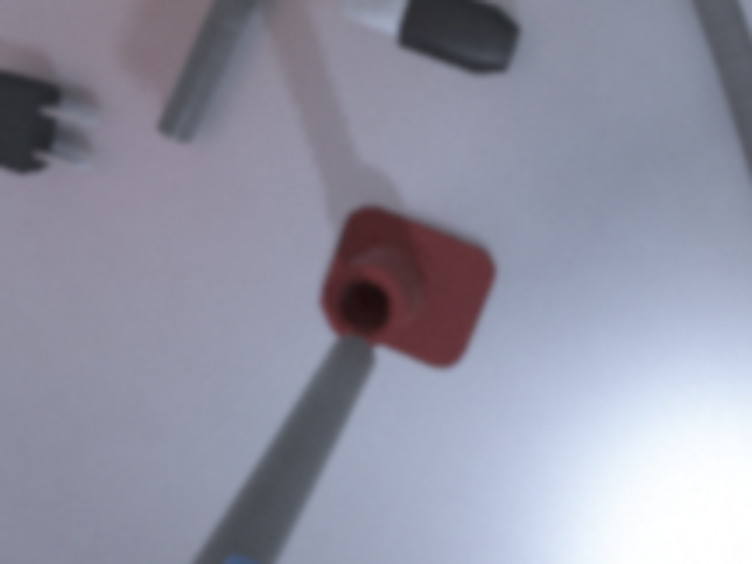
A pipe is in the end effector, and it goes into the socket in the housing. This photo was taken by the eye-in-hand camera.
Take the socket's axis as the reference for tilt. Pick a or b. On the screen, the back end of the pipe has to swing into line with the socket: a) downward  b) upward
b
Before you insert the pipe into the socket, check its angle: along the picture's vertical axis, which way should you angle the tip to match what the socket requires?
Down
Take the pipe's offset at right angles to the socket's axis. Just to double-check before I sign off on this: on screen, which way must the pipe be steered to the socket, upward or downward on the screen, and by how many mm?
Upward, 8.2 mm
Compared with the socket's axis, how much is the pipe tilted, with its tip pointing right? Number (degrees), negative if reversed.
-6
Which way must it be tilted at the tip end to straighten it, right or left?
right
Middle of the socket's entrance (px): [363, 306]
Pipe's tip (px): [351, 358]
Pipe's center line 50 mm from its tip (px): [288, 471]
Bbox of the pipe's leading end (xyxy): [327, 335, 376, 381]
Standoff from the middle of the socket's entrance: 11.7 mm
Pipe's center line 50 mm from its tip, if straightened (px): [260, 446]
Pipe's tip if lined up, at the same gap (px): [347, 320]
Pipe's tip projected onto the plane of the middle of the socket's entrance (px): [367, 343]
